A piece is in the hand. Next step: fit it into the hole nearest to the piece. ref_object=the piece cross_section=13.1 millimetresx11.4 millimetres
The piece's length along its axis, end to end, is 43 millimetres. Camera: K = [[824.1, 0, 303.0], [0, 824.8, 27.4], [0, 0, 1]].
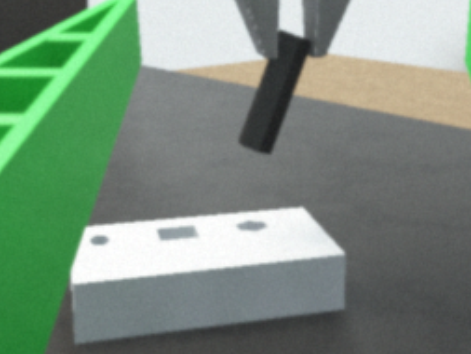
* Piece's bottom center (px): [254, 147]
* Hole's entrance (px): [251, 225]
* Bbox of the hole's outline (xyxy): [234, 220, 268, 231]
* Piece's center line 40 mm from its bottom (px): [293, 42]
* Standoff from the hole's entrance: 30 mm
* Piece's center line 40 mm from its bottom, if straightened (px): [254, 36]
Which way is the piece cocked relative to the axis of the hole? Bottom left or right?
Left
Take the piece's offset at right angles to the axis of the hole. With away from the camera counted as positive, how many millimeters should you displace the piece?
4 mm
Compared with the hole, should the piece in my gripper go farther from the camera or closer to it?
It should go farther from the camera.
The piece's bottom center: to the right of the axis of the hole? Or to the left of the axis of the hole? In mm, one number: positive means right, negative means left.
1
